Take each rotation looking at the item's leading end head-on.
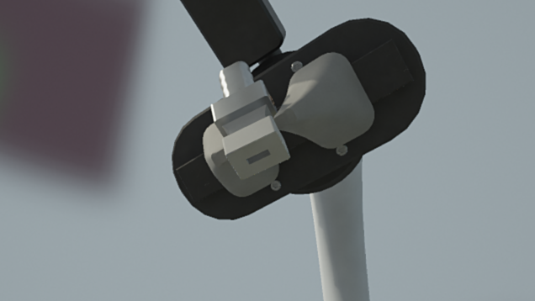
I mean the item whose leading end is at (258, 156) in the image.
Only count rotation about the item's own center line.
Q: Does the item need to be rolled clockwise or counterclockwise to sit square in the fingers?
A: counterclockwise
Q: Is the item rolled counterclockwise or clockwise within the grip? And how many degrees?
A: 9.1° clockwise
